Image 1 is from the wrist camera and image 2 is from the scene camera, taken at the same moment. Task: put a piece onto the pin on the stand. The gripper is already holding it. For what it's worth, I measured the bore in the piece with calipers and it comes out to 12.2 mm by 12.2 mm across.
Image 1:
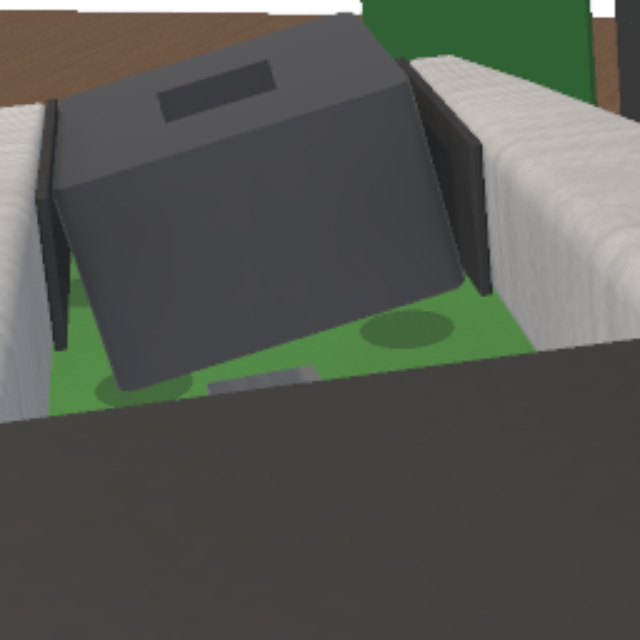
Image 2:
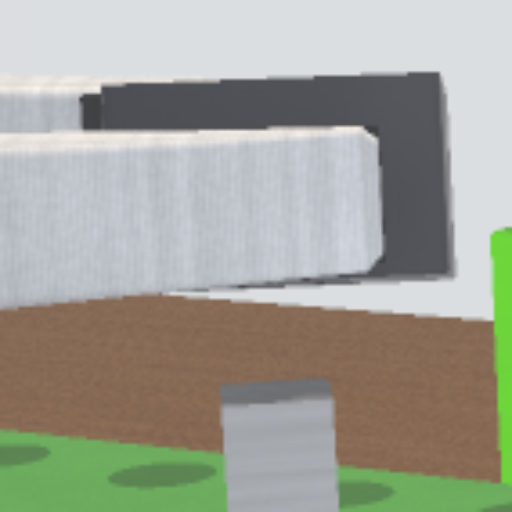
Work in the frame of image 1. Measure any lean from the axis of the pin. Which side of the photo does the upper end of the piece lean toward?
The left.
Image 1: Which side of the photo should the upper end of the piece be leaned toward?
The right.
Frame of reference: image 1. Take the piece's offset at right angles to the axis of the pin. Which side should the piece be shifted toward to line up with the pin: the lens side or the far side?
the lens side
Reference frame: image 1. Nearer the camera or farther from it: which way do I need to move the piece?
Nearer the camera.
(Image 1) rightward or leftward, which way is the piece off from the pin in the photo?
rightward
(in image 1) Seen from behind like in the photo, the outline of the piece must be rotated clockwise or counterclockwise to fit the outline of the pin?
counterclockwise
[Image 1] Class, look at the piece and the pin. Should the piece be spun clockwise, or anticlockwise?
anticlockwise
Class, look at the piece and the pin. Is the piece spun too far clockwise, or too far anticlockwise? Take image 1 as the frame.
clockwise
